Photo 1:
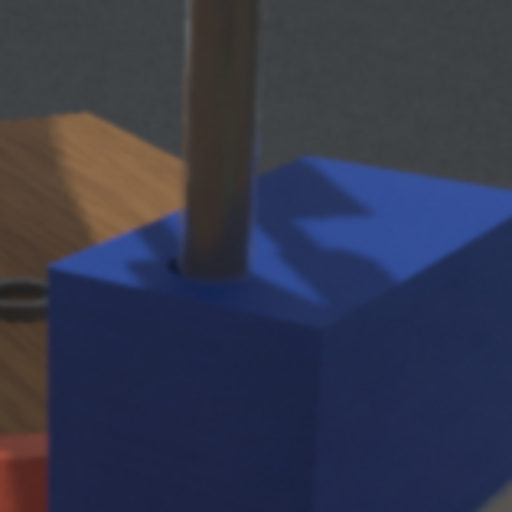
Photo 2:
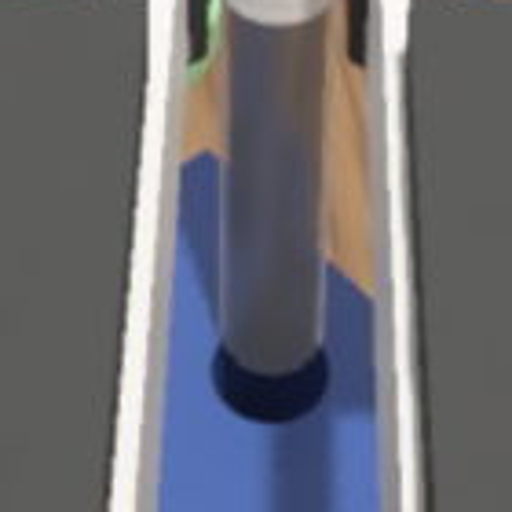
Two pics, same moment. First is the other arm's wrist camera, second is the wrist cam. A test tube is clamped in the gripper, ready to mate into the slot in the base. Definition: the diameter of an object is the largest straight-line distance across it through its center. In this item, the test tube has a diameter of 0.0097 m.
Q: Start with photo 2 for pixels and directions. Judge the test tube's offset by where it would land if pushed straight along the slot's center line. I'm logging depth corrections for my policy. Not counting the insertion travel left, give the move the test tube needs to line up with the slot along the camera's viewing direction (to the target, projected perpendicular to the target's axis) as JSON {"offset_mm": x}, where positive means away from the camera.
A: {"offset_mm": -4}
